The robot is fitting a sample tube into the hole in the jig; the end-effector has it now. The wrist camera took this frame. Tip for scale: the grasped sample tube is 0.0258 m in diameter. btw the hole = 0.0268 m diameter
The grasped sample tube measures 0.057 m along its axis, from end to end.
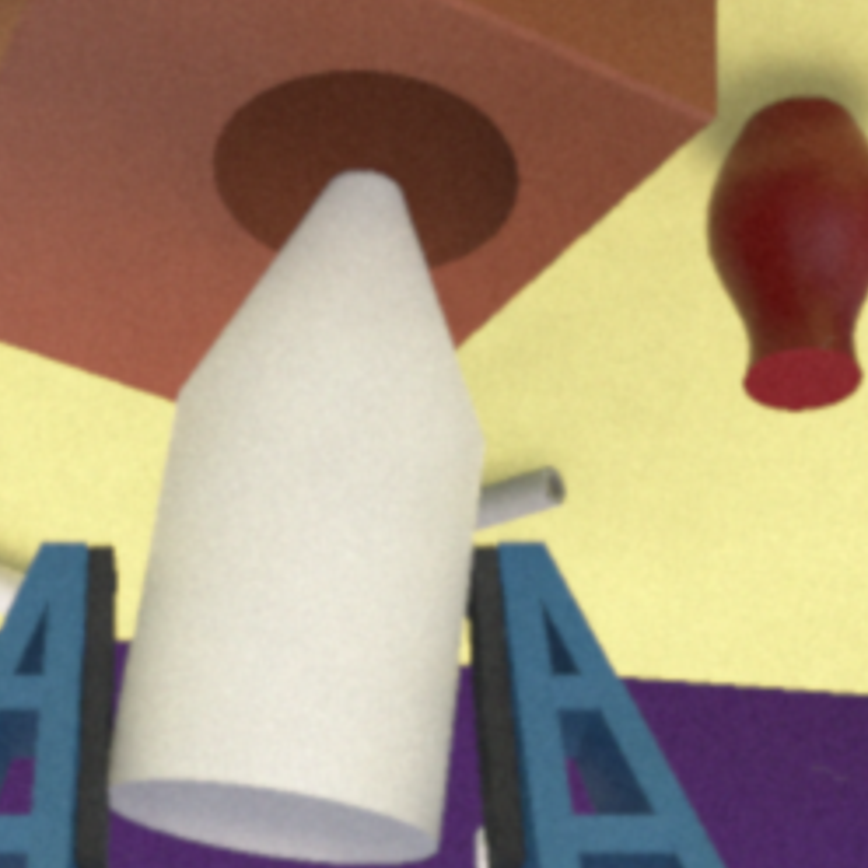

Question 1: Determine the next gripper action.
Tilt the sample tube's tail end 6° toward the camera, pivoting on its leading end. Move the sample tube 1.1 mm toward the camera. Then push it straight in.
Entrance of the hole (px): (364, 181)
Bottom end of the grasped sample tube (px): (364, 194)
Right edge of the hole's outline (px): (517, 197)
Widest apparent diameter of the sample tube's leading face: 73 px
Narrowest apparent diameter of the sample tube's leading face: 42 px
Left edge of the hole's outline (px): (212, 166)
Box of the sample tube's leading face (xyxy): [328, 172, 401, 215]
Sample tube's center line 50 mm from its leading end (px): (281, 740)
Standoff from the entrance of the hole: 0.4 mm
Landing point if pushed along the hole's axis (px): (365, 190)
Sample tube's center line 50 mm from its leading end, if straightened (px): (302, 723)
